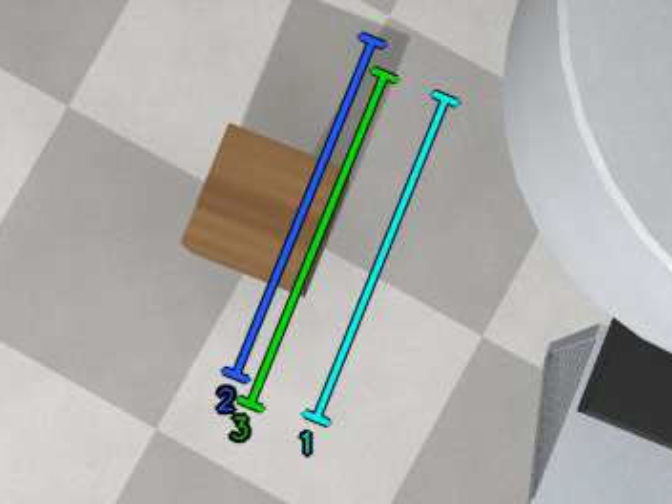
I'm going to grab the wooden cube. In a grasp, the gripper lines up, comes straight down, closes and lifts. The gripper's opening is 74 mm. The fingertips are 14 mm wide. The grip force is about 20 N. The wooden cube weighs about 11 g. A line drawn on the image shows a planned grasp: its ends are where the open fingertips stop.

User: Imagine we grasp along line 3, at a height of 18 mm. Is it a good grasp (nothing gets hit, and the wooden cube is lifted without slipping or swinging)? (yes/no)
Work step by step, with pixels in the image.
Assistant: Open fingertips: (250, 404) and (384, 75)
Way in: clear.
The fingers overlap it by 9 mm from their tips.
Width at the pads: 26 mm
Once gripped, the pads press on it head-on.
Weight: about 11 g
Center of mass: (268, 213), 11 mm horizontally from the middle of where it's gripped
The pads can hold that.
Answer: yes
